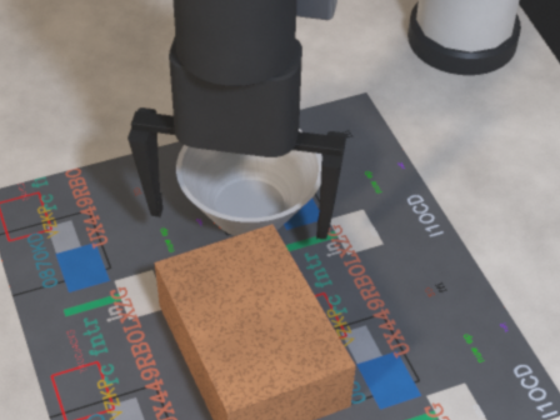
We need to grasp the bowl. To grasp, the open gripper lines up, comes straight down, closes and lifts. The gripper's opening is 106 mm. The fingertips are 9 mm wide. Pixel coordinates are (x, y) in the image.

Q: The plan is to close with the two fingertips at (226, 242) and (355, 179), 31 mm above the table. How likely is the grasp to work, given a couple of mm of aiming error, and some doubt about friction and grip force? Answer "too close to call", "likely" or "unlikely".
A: unlikely
